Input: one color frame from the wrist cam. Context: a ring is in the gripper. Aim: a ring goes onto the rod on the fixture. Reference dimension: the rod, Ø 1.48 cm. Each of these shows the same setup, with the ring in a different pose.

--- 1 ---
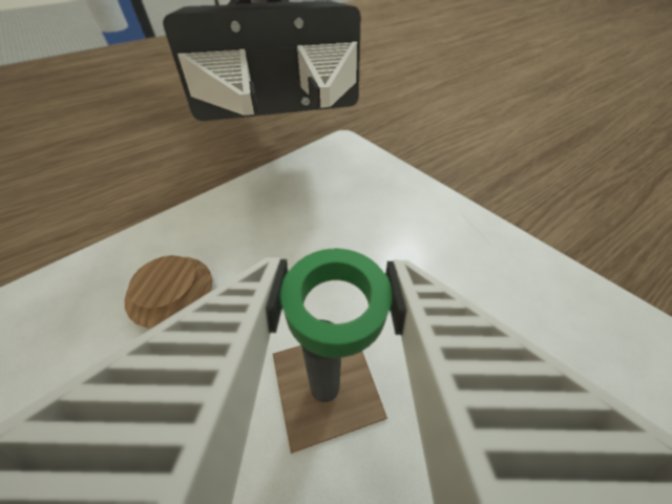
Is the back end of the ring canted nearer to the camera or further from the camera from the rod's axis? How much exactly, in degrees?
0 degrees
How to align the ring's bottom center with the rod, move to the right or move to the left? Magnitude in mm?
5 mm left
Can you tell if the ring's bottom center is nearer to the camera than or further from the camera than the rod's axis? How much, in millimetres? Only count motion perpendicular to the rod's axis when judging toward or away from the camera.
3 mm nearer
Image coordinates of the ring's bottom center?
[336, 307]
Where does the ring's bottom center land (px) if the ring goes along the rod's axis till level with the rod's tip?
[335, 345]

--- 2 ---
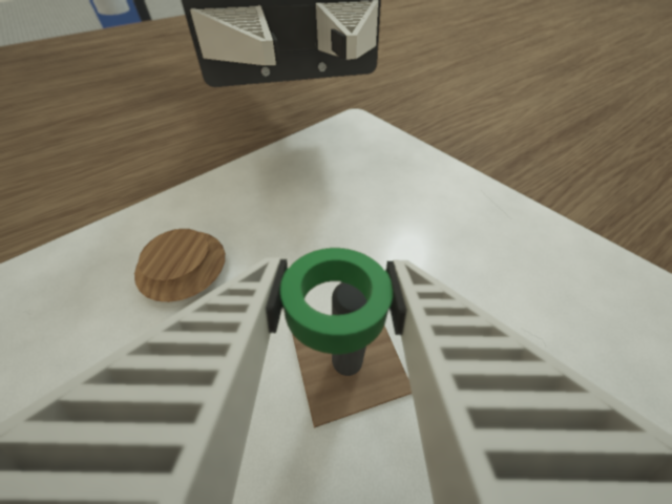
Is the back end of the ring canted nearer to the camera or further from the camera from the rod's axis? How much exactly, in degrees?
8 degrees further
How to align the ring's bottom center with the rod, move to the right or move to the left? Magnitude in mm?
5 mm right
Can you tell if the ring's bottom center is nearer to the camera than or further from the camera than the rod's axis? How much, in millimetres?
11 mm nearer
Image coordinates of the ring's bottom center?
[335, 306]
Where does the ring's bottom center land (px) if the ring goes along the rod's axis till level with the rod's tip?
[335, 326]

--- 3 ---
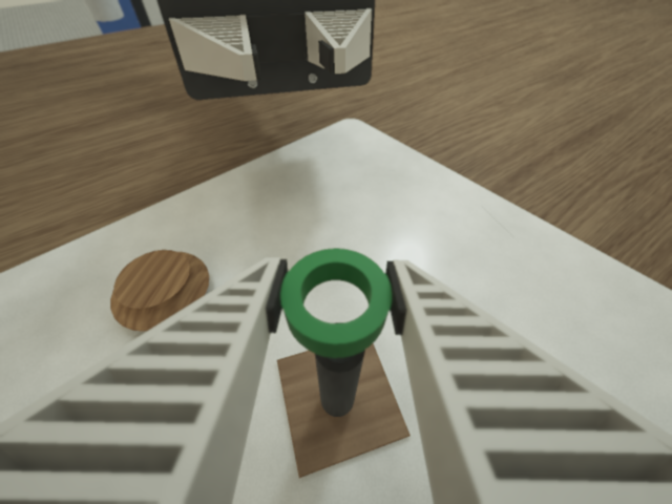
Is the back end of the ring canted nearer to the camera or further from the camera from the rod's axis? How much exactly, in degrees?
0 degrees
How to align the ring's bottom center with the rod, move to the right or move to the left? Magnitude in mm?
1 mm right
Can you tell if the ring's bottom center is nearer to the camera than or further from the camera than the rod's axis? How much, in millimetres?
6 mm further
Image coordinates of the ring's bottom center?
[336, 307]
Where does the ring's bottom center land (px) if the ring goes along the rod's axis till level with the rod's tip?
[335, 322]

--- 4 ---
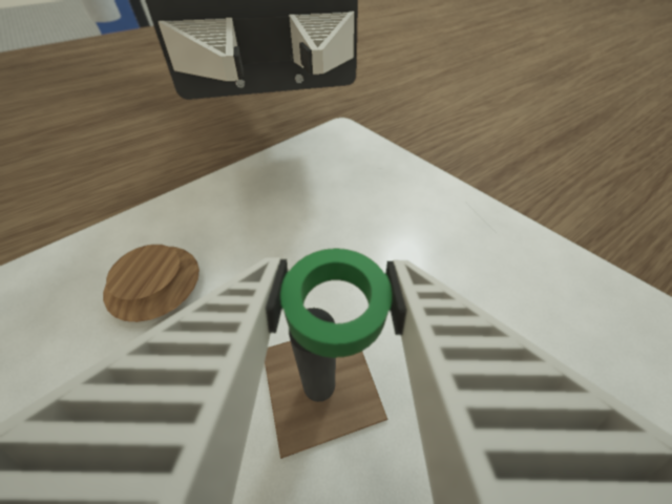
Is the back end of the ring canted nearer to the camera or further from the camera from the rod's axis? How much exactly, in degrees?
0 degrees
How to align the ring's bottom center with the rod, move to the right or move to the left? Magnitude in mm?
7 mm left
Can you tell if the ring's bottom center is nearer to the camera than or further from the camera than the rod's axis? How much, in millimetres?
1 mm nearer
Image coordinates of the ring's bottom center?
[336, 307]
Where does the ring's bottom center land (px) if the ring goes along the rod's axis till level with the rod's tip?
[335, 326]

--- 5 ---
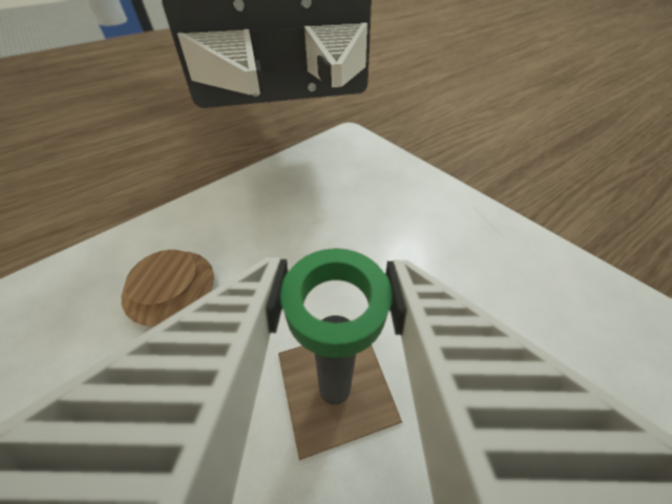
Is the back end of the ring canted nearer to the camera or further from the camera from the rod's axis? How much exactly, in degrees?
0 degrees
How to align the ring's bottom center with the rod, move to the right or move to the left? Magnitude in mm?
0 mm
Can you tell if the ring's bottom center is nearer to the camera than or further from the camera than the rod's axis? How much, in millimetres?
0 mm
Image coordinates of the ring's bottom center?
[336, 307]
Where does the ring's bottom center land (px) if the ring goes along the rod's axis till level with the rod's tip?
[335, 333]

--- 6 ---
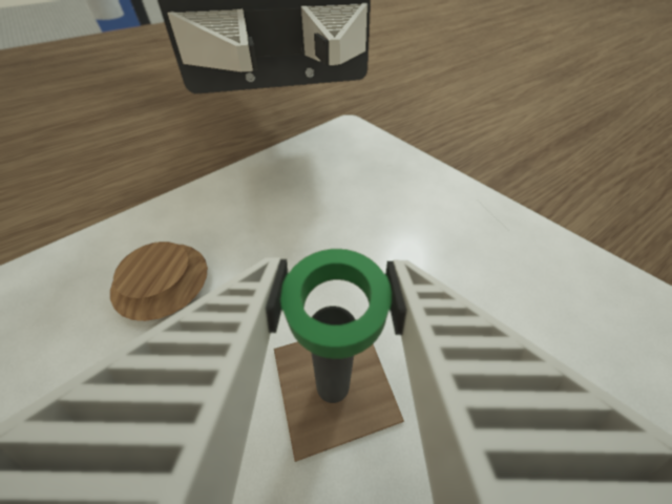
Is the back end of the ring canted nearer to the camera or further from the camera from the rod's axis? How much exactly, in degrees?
3 degrees nearer
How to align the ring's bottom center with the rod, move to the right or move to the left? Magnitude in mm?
1 mm left
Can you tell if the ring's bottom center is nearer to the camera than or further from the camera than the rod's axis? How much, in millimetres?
1 mm further
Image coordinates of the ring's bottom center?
[336, 308]
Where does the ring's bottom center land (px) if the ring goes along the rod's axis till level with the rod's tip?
[336, 320]

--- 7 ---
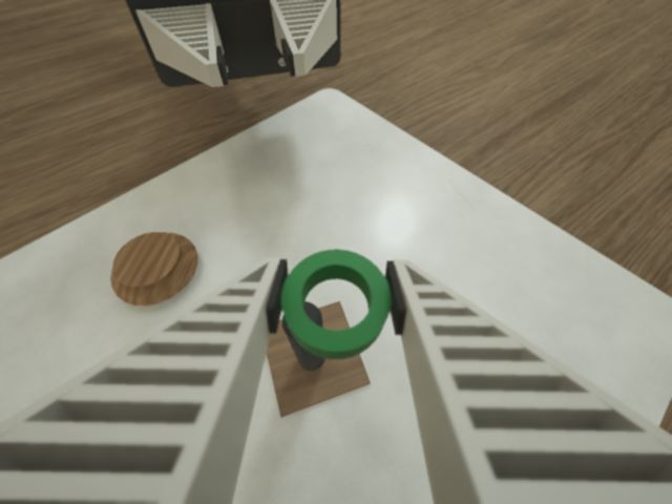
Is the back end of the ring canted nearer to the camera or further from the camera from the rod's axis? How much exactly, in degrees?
0 degrees
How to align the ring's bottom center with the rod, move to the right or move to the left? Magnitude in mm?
11 mm left
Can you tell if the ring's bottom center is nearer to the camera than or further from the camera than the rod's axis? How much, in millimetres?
8 mm nearer
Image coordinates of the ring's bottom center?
[335, 308]
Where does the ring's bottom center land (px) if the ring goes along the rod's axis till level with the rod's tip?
[335, 334]

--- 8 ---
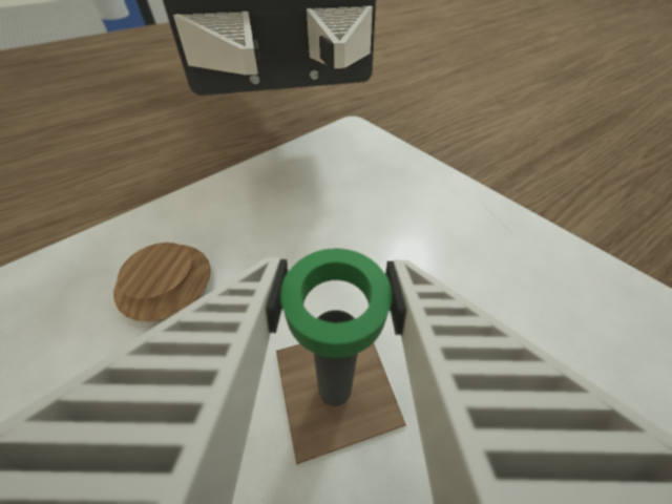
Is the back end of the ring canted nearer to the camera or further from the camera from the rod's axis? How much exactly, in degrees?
0 degrees
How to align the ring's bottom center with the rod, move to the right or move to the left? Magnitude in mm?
0 mm
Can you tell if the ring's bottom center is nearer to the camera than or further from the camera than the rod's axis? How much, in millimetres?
2 mm further
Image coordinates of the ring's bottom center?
[336, 307]
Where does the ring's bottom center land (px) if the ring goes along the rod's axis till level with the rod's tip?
[335, 322]
